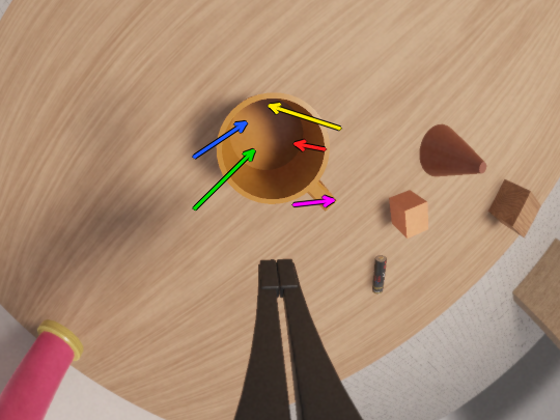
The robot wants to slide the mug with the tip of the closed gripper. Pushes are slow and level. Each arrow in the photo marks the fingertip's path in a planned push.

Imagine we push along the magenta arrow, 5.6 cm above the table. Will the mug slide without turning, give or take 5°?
No
